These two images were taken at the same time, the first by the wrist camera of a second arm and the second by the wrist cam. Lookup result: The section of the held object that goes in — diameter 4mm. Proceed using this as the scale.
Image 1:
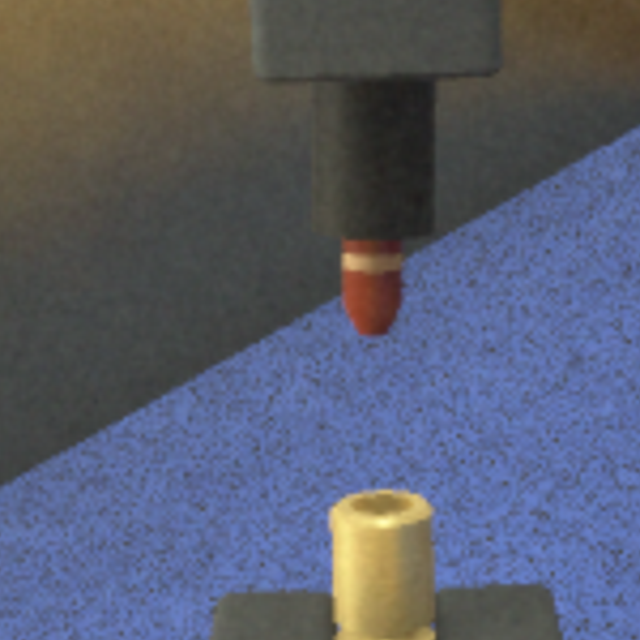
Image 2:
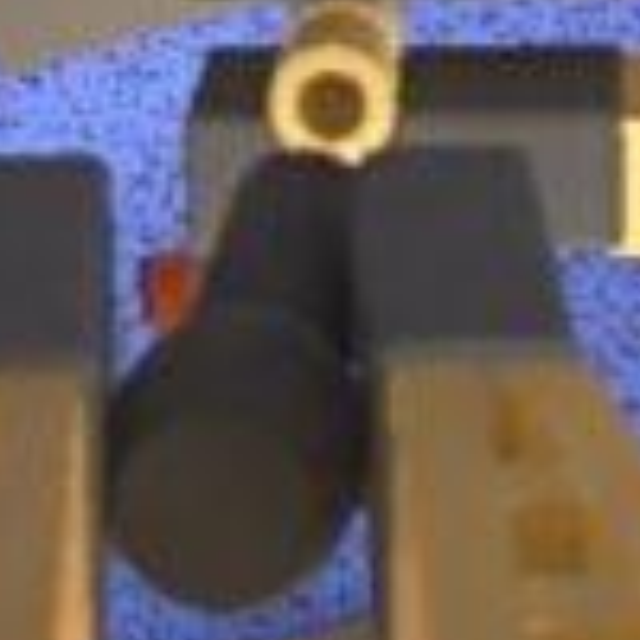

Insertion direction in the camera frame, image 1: [0.03, 0.97, 0.23]
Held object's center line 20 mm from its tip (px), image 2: (279, 306)
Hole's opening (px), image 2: (331, 106)
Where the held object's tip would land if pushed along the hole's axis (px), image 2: (329, 112)
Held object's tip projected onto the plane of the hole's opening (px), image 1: (377, 504)
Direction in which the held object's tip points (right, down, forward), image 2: [0.14, -0.16, 0.98]
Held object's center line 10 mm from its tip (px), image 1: (373, 182)

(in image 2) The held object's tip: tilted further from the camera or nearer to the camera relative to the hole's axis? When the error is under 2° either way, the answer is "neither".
neither
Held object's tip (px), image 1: (372, 333)
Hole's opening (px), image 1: (382, 504)

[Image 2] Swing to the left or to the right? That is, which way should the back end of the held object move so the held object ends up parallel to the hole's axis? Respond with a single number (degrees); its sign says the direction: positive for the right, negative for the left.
2

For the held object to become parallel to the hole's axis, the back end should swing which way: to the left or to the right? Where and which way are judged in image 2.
Right
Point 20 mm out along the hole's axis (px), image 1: (374, 209)
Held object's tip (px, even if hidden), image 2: (318, 181)
